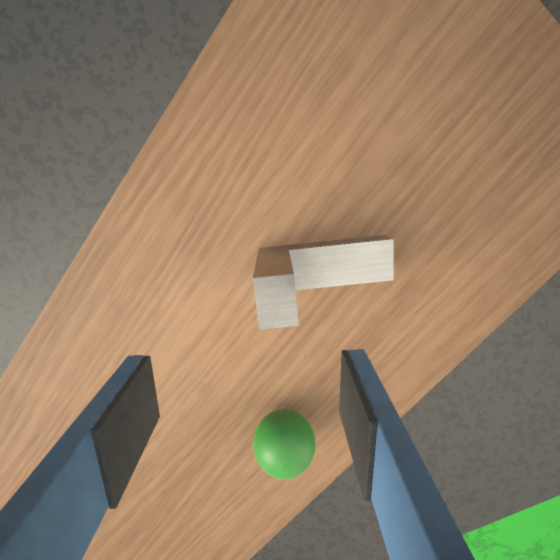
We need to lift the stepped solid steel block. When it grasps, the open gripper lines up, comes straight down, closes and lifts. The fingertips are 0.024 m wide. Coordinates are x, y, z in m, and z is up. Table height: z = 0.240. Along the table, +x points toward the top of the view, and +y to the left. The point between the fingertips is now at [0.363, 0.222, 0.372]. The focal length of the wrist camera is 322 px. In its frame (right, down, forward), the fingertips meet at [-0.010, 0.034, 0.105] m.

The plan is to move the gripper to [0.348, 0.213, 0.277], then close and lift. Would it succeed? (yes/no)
yes

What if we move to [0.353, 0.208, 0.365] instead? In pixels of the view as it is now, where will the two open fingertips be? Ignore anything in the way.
[205, 398] and [373, 393]

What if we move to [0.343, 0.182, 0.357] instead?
[277, 407] and [430, 402]

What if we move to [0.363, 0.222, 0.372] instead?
[155, 386] and [339, 381]
